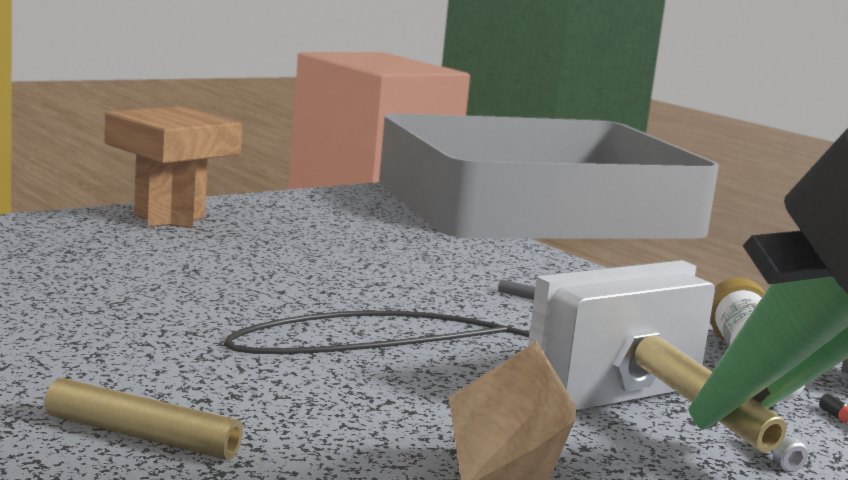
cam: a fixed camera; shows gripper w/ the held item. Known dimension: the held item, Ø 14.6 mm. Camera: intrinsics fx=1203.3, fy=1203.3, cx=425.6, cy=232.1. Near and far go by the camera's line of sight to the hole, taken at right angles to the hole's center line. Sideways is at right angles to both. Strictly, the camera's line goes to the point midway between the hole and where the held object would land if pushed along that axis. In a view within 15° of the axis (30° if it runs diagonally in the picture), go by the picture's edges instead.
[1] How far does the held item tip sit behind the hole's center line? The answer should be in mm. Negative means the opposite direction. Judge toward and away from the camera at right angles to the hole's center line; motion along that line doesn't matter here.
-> -2.4
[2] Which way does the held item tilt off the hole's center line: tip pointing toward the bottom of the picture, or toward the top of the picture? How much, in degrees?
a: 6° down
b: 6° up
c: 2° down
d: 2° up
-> b
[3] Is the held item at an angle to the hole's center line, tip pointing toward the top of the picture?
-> Yes
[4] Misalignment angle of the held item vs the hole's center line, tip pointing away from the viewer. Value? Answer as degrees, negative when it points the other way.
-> 3
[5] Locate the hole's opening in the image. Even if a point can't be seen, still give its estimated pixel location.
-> [643, 362]
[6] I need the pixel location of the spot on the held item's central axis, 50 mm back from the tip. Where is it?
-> [728, 405]
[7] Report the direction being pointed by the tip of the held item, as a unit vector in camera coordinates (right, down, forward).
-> [-0.46, -0.34, 0.82]
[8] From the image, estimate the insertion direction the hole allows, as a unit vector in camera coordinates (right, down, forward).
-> [-0.54, -0.27, 0.80]
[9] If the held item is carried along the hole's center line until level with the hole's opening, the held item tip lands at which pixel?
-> [645, 349]
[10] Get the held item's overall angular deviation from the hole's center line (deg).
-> 7°
